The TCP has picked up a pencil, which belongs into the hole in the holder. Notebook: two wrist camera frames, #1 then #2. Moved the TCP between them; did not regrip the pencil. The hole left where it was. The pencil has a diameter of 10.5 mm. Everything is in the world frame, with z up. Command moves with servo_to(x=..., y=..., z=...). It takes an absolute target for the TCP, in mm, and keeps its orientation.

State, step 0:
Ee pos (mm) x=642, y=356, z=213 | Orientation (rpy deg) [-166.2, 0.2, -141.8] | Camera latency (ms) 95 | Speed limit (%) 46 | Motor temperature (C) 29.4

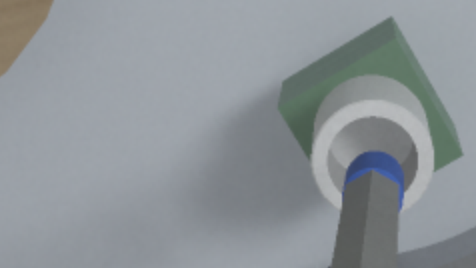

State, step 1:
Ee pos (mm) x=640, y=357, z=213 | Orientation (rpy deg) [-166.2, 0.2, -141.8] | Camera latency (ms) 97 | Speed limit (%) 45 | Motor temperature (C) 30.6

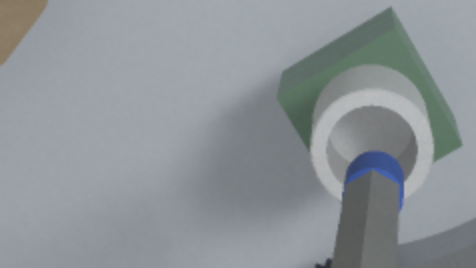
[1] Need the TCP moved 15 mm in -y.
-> servo_to(x=640, y=342, z=213)
